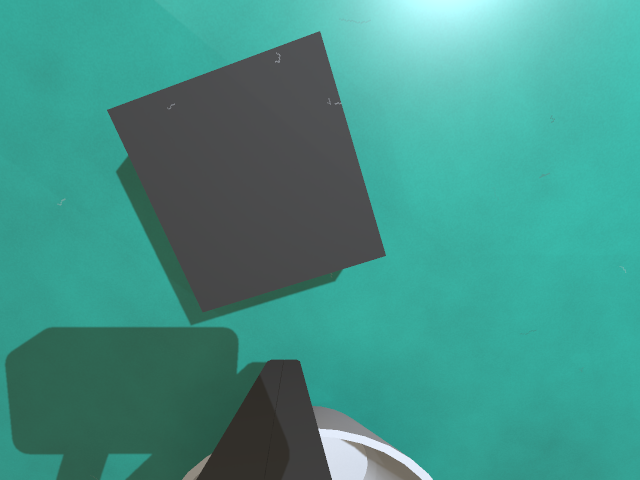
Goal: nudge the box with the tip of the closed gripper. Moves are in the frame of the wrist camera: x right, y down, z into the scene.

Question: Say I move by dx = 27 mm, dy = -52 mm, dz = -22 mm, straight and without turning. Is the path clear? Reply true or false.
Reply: false
